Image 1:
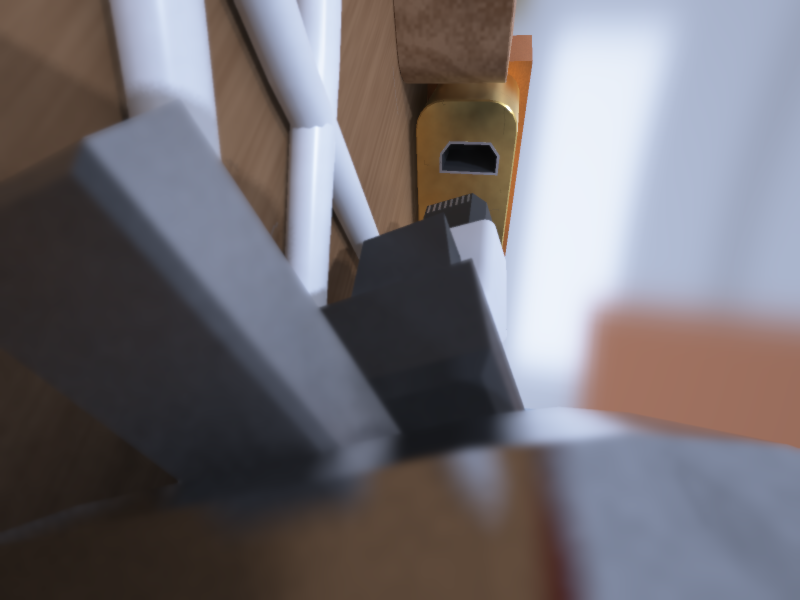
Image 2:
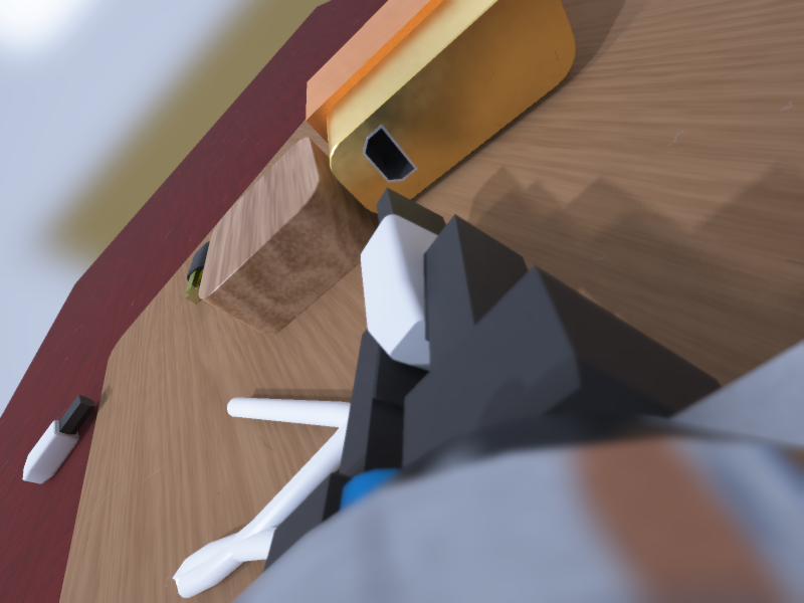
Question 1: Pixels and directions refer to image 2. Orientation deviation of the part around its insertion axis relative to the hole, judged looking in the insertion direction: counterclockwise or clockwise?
counterclockwise

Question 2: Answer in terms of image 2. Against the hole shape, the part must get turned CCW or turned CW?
CW

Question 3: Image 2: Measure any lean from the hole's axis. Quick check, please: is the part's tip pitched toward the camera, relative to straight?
No

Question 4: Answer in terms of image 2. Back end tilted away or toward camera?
toward

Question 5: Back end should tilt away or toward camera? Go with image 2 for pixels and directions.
away
